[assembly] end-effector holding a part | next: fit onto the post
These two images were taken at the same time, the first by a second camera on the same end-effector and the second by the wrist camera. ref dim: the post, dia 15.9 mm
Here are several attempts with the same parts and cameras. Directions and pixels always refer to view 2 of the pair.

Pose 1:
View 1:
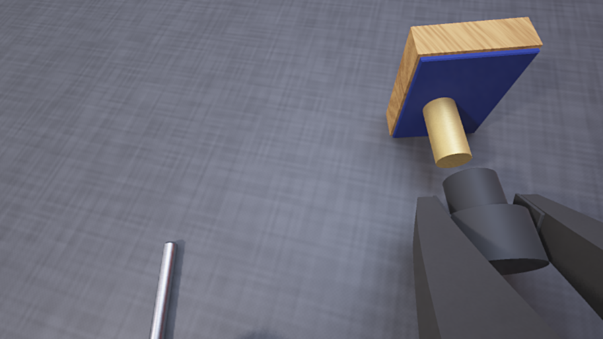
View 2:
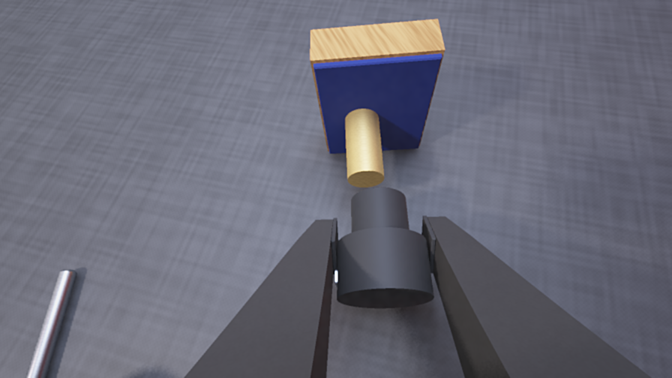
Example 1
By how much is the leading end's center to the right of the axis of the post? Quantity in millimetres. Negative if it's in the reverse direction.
+4.5
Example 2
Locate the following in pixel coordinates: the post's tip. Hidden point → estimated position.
[365, 179]
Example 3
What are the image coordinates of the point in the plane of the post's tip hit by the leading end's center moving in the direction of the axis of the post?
[376, 179]

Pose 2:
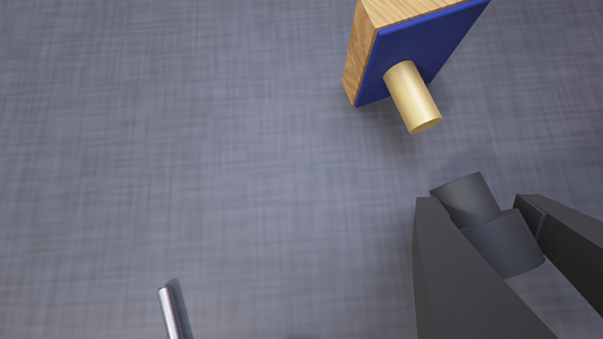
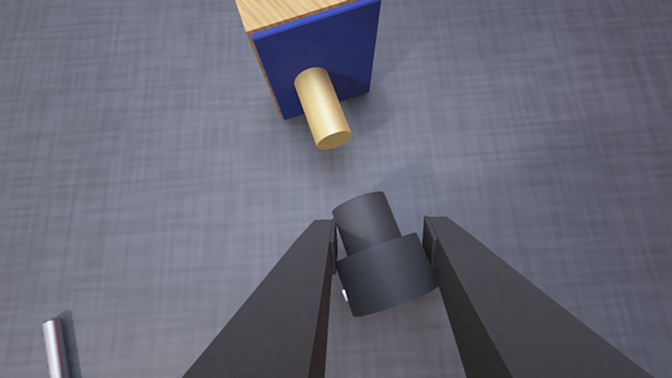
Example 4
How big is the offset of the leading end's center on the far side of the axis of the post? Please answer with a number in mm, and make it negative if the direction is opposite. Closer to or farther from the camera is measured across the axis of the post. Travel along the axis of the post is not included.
0.0
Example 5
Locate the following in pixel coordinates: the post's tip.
[334, 140]
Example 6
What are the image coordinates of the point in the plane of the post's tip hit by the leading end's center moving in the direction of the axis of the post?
[334, 140]

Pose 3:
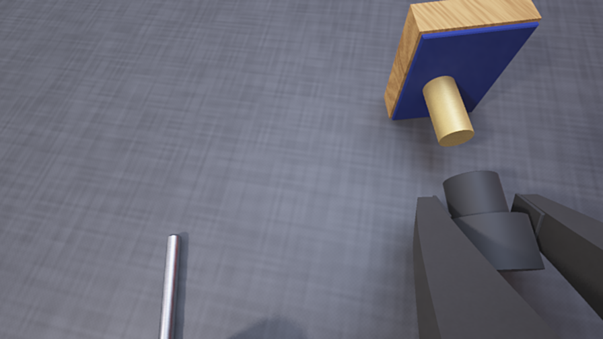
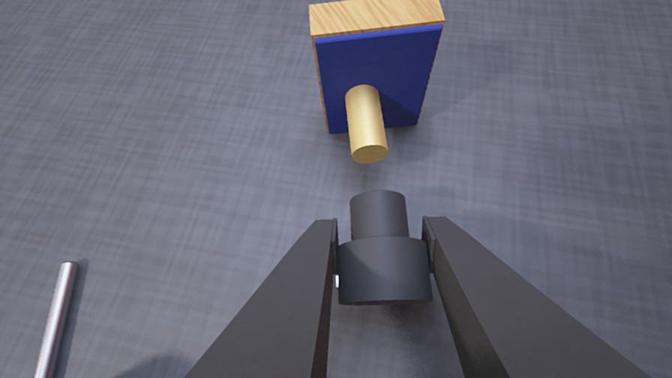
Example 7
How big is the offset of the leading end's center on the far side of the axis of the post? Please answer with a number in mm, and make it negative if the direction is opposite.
+1.7
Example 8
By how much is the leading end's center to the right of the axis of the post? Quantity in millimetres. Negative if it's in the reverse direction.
+0.4
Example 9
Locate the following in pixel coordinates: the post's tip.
[369, 154]
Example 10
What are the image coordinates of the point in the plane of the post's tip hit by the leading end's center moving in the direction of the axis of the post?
[370, 156]
